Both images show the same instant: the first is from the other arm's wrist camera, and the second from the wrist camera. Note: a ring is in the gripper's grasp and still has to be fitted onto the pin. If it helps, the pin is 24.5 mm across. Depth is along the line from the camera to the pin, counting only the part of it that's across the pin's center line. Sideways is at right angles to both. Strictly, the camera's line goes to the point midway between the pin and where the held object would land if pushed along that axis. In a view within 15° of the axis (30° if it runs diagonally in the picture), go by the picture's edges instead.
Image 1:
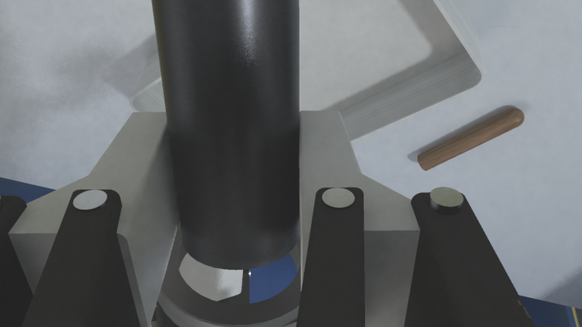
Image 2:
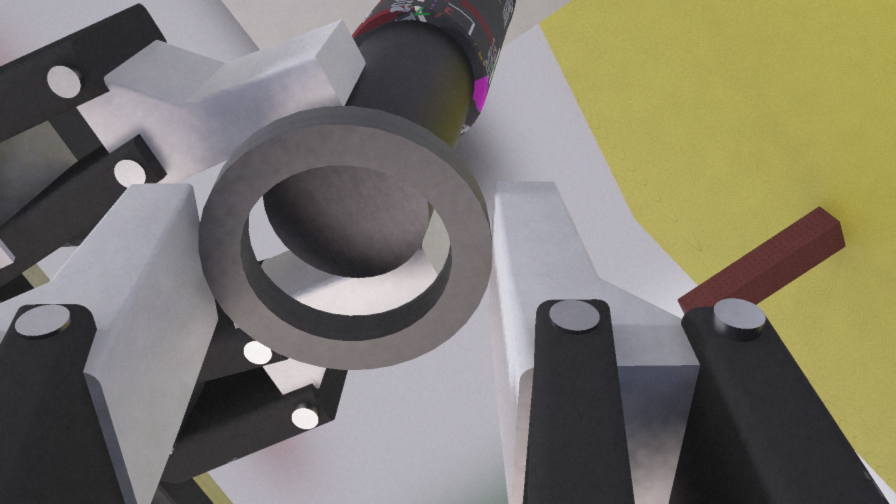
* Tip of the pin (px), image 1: [241, 232]
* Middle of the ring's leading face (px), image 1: [239, 255]
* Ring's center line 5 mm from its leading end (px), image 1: [238, 270]
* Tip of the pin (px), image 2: [344, 207]
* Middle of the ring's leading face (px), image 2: [350, 235]
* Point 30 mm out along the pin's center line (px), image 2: [275, 333]
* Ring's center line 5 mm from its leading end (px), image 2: [347, 255]
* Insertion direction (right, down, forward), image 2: [0.15, -0.52, 0.84]
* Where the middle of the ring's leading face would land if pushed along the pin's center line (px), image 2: [364, 207]
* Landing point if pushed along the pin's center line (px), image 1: [237, 225]
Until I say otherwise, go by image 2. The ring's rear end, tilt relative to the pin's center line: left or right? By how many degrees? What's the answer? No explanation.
Right, 9°
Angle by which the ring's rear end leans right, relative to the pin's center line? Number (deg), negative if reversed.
9
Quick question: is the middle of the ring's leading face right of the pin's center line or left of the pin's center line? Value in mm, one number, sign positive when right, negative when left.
2.5
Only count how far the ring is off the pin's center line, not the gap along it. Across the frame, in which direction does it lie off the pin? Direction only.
right
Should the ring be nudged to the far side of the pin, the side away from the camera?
Yes
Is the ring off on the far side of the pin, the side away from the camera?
No
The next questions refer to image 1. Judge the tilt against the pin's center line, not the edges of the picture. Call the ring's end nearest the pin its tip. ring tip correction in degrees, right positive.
-4
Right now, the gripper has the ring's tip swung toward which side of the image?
Right
